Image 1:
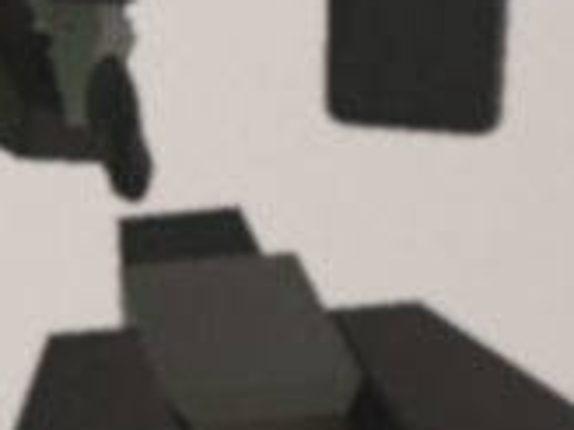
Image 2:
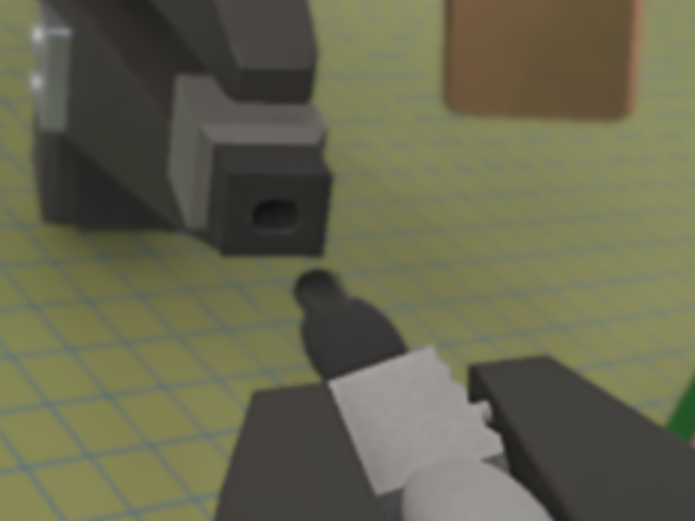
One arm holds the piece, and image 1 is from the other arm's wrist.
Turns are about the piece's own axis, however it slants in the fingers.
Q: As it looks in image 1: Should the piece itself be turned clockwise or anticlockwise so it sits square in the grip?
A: anticlockwise
